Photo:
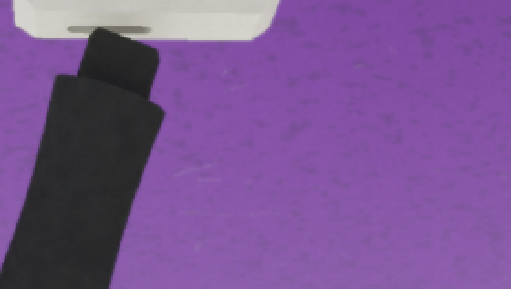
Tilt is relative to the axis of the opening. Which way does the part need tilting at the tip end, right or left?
Left
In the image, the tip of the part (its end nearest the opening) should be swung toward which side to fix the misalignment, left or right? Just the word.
left
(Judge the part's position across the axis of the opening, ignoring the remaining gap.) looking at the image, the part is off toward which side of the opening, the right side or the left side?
the right side
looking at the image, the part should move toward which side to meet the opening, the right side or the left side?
the left side
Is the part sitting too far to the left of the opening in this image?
No
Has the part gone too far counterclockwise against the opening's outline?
No
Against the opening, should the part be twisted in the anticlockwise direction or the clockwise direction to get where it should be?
anticlockwise
